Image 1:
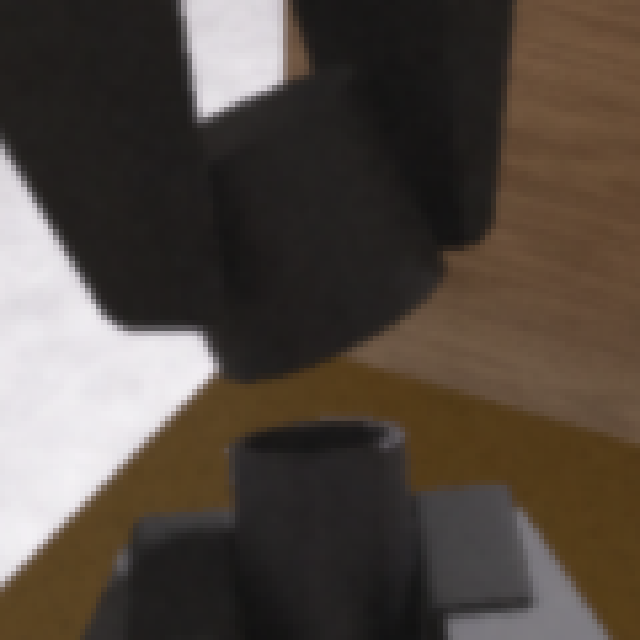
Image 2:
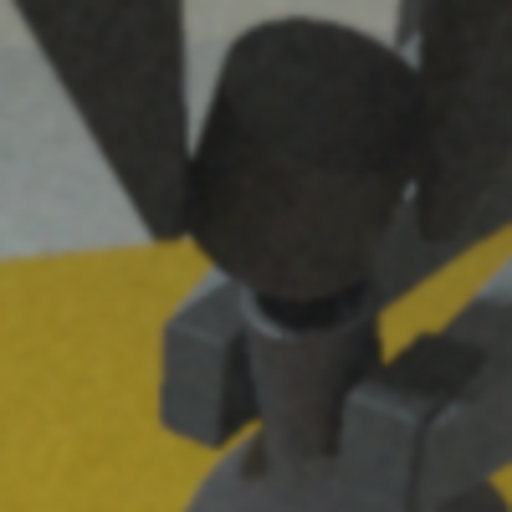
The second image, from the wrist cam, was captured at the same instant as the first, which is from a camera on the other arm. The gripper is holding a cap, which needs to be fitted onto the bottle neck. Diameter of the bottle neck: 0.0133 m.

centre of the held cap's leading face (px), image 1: [334, 319]
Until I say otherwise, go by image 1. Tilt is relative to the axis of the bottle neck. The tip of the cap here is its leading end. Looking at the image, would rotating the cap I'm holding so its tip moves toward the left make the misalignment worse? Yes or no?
No
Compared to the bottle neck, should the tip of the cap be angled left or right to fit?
Left.
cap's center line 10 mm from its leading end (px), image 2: [308, 145]
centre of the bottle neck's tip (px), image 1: [316, 437]
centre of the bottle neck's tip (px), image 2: [308, 287]
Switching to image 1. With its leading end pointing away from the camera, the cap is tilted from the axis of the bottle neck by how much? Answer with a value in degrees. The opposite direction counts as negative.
8
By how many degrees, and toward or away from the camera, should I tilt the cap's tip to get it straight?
8 degrees, toward the camera.
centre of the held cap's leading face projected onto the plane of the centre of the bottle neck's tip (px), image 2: [287, 285]
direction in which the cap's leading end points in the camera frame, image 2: [-0.26, 0.64, 0.72]
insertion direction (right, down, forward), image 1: [0.08, 0.99, 0.10]
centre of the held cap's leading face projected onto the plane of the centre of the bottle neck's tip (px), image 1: [343, 433]
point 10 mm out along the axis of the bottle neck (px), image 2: [298, 210]
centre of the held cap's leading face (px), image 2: [277, 219]
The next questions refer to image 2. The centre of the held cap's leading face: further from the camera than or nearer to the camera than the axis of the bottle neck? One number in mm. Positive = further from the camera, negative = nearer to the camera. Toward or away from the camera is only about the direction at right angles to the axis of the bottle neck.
0.7
